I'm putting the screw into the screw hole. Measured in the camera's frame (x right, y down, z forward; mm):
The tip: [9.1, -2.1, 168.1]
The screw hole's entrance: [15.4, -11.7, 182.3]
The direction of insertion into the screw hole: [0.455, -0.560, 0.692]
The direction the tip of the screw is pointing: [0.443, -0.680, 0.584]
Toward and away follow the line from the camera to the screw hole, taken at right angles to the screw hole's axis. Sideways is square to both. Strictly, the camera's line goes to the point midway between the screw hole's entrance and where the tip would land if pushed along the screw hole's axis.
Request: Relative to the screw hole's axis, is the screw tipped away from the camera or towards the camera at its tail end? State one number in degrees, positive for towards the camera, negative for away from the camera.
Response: -8.1
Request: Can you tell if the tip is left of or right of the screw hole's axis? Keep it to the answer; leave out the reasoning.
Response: right
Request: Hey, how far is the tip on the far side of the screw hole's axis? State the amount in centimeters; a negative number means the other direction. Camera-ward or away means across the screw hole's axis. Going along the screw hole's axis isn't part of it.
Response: -0.2
